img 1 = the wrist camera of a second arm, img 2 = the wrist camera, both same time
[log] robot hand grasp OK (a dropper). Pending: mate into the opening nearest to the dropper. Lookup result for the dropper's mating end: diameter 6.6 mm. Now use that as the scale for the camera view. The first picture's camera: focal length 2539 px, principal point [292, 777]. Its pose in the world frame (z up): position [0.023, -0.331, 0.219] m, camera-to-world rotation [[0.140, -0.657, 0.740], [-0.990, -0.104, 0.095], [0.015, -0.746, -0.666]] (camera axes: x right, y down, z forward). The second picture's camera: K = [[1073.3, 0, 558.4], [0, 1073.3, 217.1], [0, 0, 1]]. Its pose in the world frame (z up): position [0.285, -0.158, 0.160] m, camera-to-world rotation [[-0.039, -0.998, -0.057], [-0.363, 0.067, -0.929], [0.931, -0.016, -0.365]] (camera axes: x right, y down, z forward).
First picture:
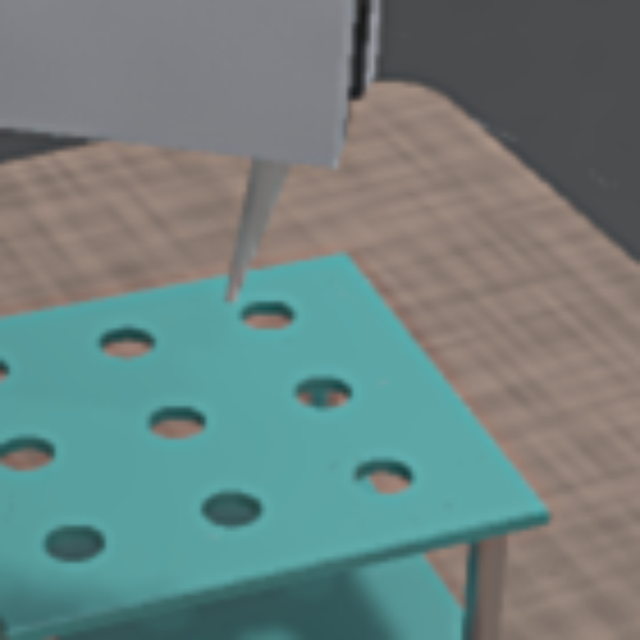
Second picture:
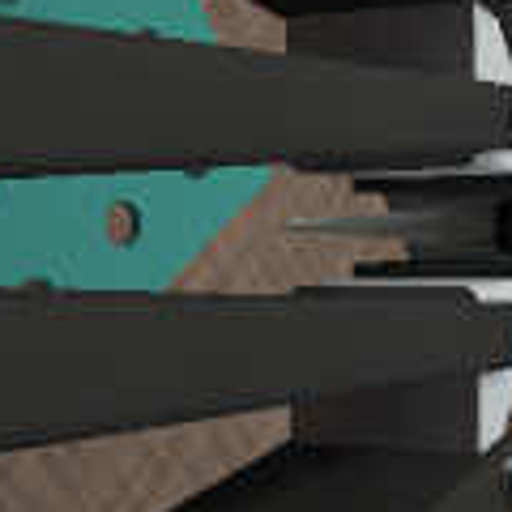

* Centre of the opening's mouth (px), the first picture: [231, 509]
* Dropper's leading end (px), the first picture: [230, 299]
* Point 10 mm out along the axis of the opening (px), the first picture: [231, 441]
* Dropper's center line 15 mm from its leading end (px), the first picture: [262, 191]
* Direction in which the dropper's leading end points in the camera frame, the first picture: [-0.26, 0.68, 0.69]
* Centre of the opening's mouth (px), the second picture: [123, 224]
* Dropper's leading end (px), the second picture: [284, 226]
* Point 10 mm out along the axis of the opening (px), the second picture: [174, 223]
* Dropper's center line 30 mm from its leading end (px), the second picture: [484, 225]
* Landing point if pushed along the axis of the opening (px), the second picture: [123, 228]
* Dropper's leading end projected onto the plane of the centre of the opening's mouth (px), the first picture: [230, 512]
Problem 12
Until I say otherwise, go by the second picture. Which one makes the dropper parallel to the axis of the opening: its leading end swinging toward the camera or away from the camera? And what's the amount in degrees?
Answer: Away, 15 deg
